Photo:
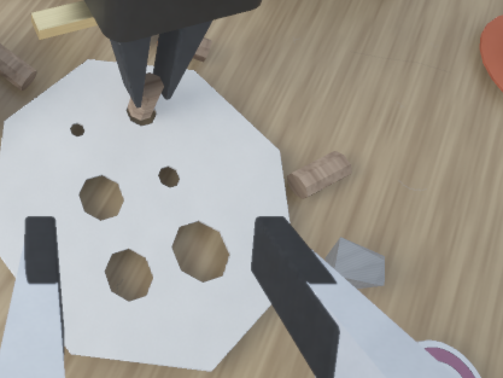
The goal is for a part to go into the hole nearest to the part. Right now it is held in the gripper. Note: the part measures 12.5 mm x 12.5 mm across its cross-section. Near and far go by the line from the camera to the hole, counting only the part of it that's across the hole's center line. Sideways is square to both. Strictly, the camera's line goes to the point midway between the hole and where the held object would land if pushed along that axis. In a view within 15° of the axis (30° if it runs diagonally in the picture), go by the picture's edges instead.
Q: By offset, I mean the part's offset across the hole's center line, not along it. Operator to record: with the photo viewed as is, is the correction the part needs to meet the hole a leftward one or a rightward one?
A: Rightward

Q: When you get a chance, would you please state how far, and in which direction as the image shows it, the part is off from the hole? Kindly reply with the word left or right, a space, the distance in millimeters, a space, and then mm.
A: left 1.2 mm

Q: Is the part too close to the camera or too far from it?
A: Too far

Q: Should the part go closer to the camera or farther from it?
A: Closer

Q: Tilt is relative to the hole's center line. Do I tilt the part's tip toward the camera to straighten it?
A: Yes.

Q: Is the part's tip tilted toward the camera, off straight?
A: No.
